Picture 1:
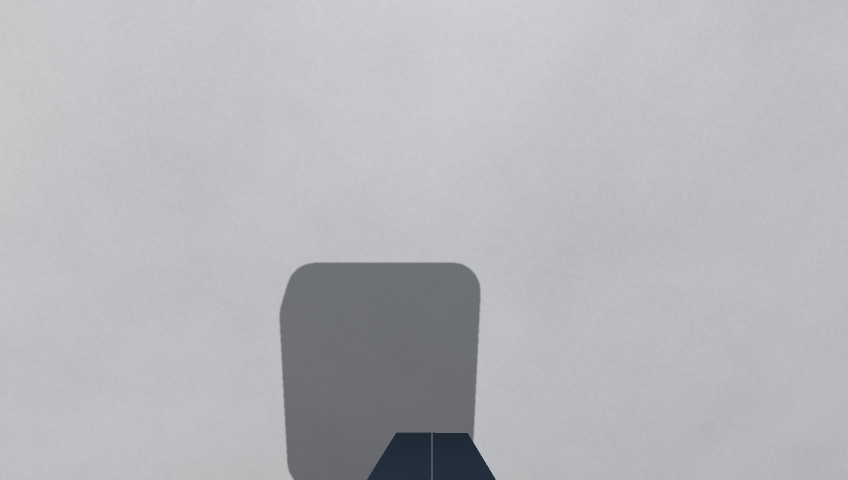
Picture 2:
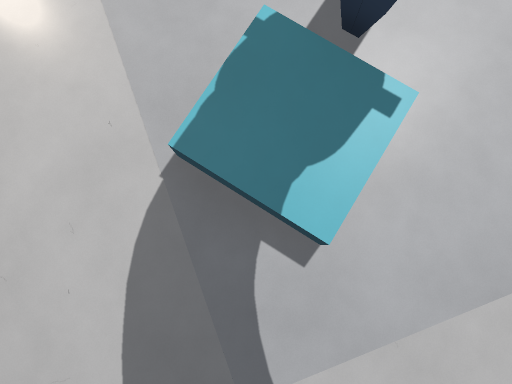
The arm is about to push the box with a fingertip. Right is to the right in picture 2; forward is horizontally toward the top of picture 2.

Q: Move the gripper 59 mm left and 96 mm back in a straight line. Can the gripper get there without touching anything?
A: No
